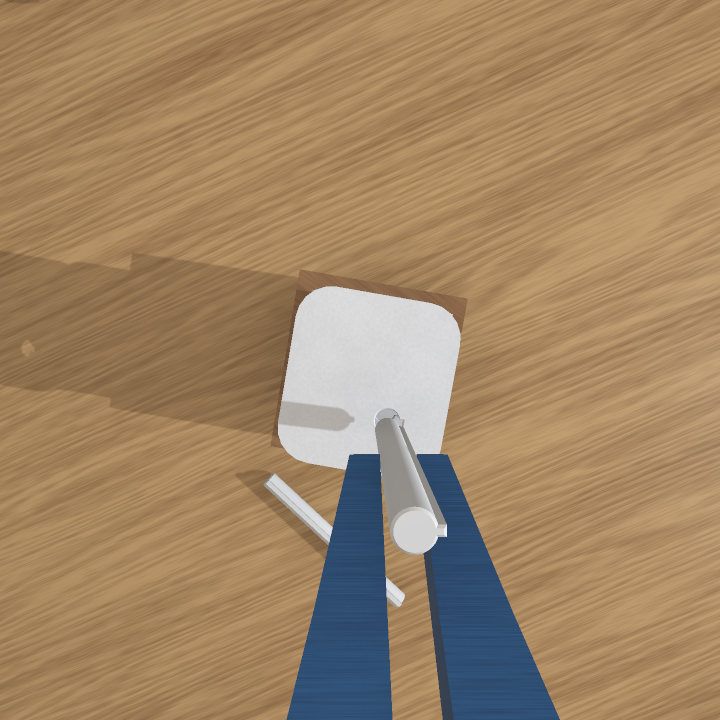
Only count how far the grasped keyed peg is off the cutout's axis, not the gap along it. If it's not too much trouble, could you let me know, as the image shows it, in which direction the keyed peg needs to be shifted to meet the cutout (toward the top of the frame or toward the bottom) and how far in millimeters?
Toward the top of the frame, 1.3 mm
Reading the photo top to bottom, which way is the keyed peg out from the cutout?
Toward the bottom
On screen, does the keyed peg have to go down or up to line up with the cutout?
Up
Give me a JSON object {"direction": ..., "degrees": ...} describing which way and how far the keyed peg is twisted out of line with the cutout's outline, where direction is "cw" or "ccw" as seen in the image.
{"direction": "ccw", "degrees": 9.9}
